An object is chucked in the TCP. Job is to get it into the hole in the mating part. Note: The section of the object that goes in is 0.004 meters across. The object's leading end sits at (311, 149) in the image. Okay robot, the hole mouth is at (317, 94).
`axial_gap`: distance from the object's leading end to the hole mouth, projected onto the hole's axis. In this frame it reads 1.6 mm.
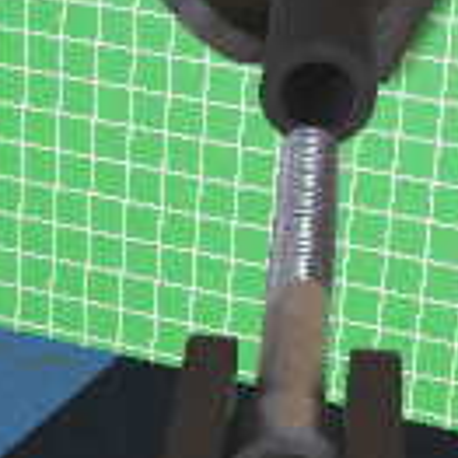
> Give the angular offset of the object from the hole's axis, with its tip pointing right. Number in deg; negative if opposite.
0

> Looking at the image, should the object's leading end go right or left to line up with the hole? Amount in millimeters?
0.1 mm right

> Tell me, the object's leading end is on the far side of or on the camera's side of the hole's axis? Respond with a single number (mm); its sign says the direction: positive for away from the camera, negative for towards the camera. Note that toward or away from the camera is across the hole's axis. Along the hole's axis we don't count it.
+3.2

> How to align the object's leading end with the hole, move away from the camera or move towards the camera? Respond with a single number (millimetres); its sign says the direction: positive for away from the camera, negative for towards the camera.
-3.2

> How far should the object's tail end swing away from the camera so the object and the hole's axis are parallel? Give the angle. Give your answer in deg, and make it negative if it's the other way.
-5

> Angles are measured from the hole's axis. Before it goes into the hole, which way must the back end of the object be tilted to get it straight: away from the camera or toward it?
The back end must be tilted 5° toward the camera.
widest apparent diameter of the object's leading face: 60 px
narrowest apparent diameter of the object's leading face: 50 px
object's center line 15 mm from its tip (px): (299, 290)
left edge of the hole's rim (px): (279, 91)
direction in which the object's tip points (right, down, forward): [0.04, -0.54, 0.84]
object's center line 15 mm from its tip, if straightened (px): (300, 271)
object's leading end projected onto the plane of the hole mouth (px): (312, 138)
